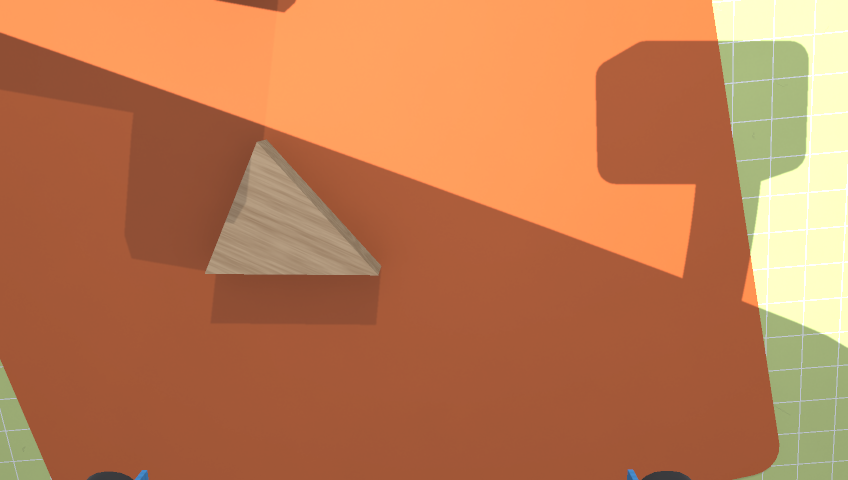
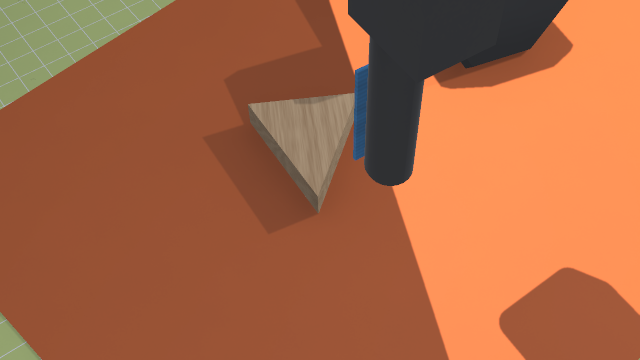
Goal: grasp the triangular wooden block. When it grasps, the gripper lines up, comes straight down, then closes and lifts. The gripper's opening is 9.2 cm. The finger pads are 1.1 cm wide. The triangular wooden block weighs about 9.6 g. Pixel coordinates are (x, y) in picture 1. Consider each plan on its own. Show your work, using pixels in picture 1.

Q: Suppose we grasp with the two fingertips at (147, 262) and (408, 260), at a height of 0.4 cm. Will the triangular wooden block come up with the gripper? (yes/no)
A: Way in: clear.
The fingers overlap it by 0.8 cm from their tips.
Width at the pads: 5.8 cm
Once gripped, the pads press on it head-on.
Weight: about 9.6 g
Center of mass: (284, 228), 1.3 cm horizontally from the middle of where it's gripped
The pads can hold that.
Answer: yes

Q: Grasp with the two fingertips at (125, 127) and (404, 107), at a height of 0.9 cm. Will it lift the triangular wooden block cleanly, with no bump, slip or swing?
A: Way in: clear.
Between the pads: nothing. They close 0.2 cm to the side of it.
Answer: No.
